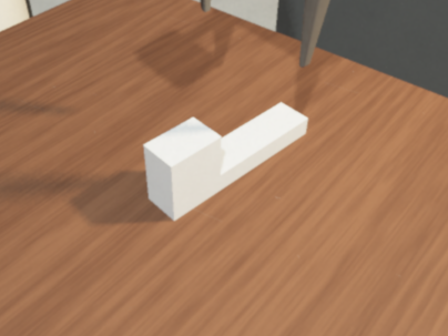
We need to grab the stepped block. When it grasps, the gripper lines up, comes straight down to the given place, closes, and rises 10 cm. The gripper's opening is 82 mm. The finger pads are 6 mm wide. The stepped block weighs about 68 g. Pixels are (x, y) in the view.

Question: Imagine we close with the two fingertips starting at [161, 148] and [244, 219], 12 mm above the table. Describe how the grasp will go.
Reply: It's held firmly, and lifts cleanly.
